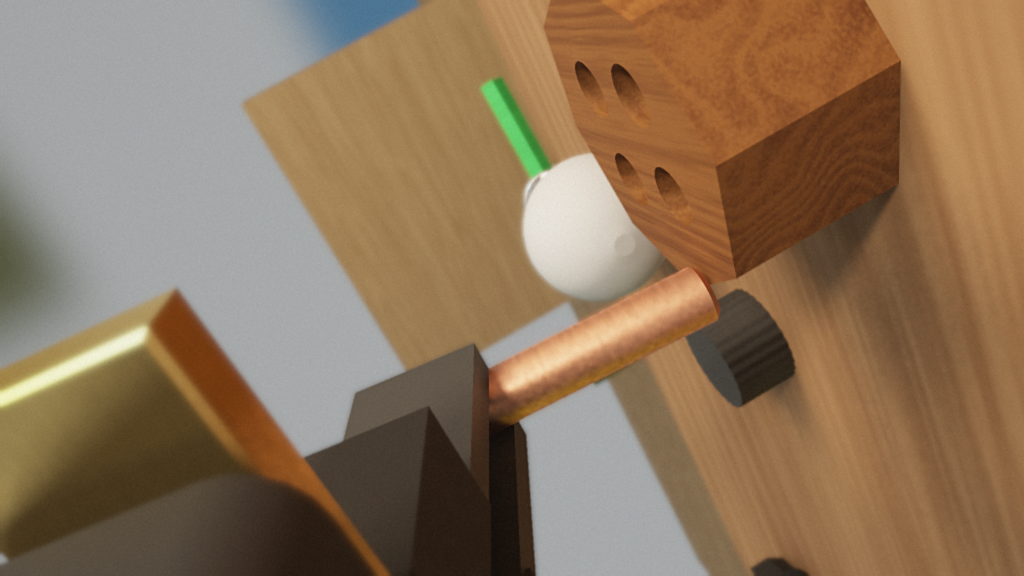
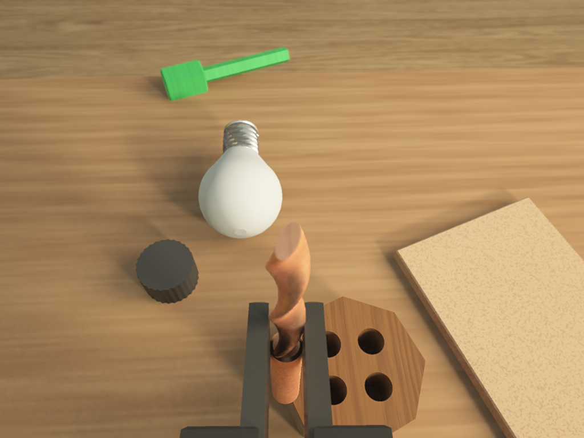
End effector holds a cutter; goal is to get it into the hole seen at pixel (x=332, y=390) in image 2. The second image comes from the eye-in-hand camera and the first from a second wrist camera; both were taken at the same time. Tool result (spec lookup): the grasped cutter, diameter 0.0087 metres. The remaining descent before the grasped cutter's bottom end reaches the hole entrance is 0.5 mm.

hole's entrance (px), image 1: (673, 196)
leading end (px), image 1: (707, 290)
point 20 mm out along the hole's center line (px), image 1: (546, 269)
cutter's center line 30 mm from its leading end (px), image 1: (521, 385)
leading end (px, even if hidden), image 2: (285, 390)
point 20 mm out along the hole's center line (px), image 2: (339, 375)
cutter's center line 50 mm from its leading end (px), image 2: (286, 324)
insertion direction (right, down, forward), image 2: [-0.01, 0.53, 0.85]
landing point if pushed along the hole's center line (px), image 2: (285, 391)
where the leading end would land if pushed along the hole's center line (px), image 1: (710, 289)
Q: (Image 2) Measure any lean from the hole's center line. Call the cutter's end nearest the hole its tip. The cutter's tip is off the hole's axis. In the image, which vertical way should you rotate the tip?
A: Up
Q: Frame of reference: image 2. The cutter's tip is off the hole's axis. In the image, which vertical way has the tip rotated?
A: Down
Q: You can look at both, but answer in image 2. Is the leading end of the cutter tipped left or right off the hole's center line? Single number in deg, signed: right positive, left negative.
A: 0
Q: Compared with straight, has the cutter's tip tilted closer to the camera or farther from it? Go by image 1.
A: Closer to the camera.
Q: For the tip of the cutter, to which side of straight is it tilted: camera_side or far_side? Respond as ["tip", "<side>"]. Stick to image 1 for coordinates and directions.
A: ["tip", "camera_side"]
